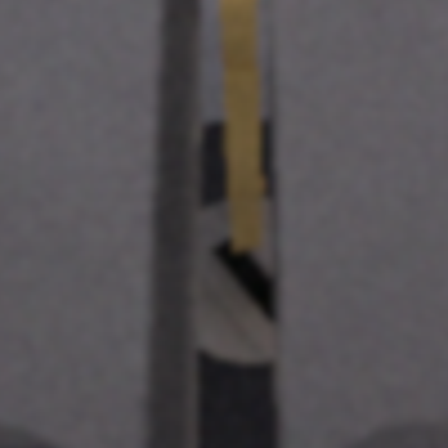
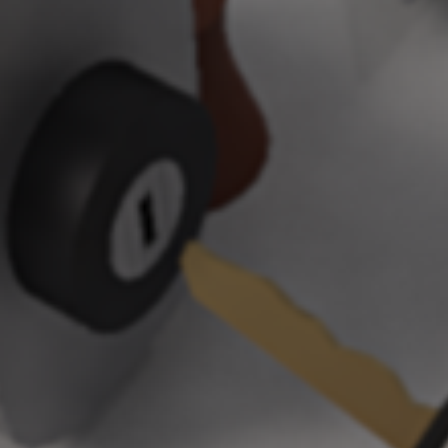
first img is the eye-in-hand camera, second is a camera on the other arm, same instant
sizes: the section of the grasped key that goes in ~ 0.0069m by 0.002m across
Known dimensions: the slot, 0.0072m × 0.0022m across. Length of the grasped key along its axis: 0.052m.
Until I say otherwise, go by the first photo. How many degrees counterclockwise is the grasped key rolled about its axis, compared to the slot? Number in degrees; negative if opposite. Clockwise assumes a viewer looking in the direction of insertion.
-36
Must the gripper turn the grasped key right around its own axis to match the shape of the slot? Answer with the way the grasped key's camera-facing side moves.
yes
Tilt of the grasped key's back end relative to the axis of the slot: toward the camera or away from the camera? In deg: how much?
8° away
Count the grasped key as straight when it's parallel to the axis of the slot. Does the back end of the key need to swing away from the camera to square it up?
No
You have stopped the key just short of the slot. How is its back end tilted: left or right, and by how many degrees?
Left, 2°
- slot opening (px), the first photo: [252, 278]
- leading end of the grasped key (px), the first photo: [247, 236]
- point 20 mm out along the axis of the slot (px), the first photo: [256, 148]
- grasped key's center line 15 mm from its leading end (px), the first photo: [242, 102]
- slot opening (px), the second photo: [147, 221]
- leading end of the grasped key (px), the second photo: [188, 250]
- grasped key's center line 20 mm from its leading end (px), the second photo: [334, 361]
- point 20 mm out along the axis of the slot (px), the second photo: [300, 307]
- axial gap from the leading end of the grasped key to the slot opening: 5.5 mm
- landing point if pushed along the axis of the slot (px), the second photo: [147, 227]
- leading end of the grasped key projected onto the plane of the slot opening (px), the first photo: [246, 268]
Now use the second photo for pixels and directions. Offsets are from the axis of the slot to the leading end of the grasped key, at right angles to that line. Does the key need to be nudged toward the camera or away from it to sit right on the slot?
Toward it
